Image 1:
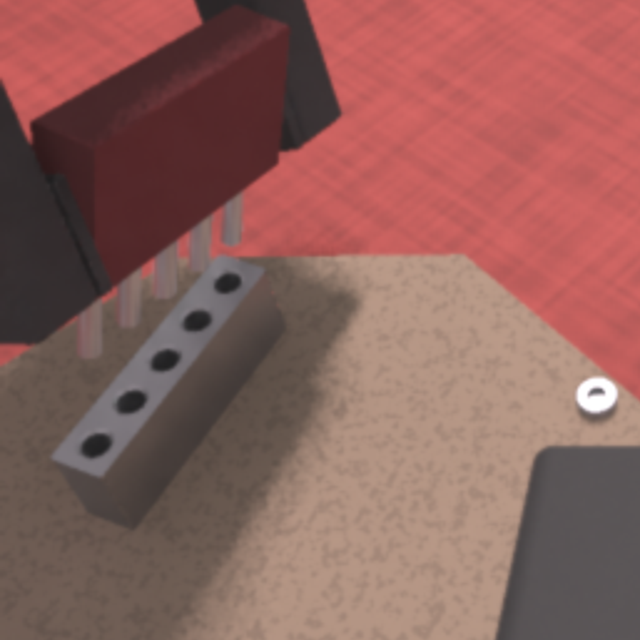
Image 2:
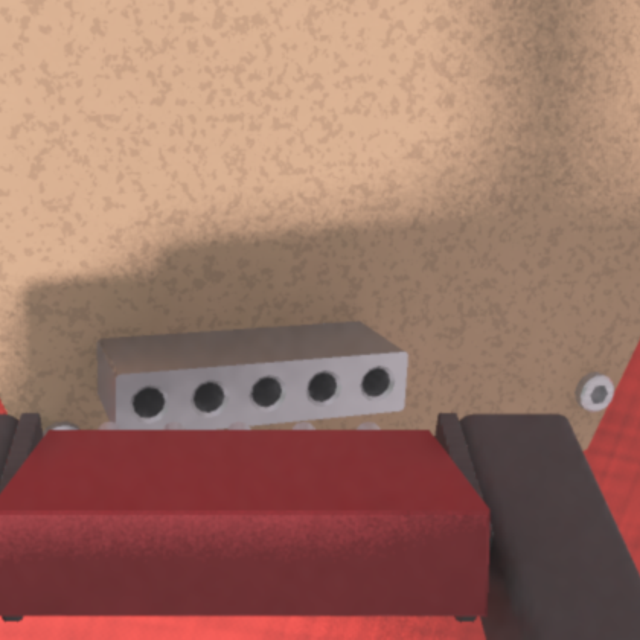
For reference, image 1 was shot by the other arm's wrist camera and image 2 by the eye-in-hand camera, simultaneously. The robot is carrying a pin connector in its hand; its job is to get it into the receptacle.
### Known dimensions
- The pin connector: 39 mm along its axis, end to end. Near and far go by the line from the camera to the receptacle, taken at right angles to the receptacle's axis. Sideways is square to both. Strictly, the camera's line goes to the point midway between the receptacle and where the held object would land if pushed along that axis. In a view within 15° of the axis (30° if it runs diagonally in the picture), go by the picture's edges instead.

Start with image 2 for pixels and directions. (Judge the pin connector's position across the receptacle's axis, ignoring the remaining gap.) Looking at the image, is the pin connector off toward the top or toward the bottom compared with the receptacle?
It's off toward the bottom of the image.
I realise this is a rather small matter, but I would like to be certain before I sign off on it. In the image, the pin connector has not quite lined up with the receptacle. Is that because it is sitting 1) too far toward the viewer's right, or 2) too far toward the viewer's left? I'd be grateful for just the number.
2
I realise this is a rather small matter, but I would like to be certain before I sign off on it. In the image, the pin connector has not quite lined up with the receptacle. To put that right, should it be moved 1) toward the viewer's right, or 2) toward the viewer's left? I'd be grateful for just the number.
1
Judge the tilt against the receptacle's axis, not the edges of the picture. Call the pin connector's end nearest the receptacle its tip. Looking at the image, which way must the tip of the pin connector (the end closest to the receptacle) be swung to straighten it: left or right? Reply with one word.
left
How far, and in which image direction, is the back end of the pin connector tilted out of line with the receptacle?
17.2° to the left
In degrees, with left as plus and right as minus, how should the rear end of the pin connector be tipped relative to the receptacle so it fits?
-17.2°
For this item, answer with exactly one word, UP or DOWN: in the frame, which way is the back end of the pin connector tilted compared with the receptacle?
UP
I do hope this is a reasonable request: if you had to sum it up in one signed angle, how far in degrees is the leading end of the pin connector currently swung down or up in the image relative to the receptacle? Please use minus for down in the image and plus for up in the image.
-8.5°
